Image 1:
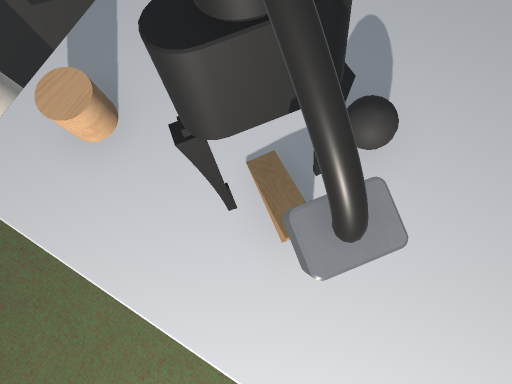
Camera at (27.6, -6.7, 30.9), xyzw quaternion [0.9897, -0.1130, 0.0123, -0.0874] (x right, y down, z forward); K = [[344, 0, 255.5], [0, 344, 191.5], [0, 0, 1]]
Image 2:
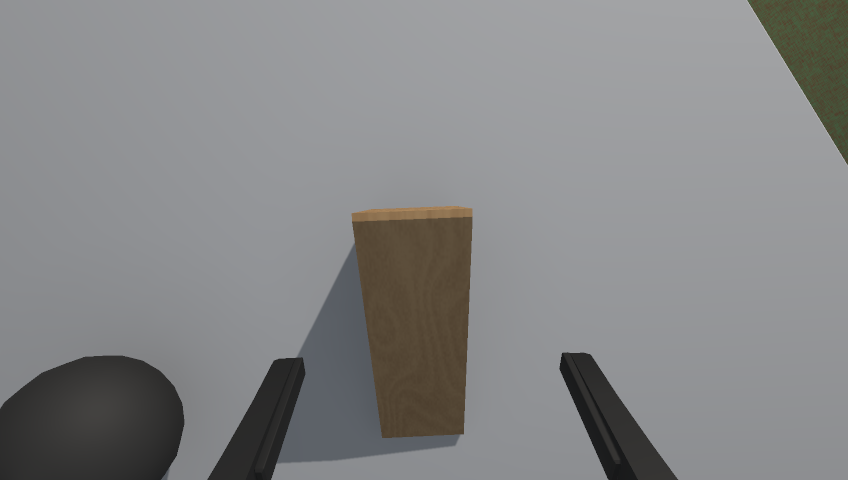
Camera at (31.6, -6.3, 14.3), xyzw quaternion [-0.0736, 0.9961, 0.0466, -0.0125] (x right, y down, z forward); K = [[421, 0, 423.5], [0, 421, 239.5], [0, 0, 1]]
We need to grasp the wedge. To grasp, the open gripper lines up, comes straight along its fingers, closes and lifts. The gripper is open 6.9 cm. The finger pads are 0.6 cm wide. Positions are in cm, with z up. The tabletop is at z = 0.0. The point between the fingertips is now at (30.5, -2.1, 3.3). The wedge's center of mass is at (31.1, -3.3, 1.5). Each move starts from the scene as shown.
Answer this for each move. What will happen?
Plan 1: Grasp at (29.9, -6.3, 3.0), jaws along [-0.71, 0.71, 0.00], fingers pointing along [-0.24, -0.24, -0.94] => It slips out as the fingers close.
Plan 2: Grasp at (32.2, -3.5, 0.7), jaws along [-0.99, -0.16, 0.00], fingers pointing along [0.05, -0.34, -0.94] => It's held firmly, and lifts cleanly.
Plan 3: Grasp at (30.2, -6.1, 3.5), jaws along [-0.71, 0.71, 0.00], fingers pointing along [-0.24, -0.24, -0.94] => It slips out as the fingers close.
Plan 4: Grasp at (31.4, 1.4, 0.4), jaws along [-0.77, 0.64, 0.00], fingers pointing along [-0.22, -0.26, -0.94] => It slips out of the fingers as they lift.
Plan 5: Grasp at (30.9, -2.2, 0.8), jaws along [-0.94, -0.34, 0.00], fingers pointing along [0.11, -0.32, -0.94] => It's held firmly, and lifts cleanly.
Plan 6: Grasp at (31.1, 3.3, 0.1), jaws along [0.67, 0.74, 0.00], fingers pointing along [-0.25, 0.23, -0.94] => A finger hits the wedge on the way in.
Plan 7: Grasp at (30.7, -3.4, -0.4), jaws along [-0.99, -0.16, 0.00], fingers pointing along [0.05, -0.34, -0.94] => A finger hits the table on the way in.
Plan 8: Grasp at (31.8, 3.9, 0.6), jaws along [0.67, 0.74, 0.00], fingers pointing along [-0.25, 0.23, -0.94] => A finger hits the wedge on the way in.
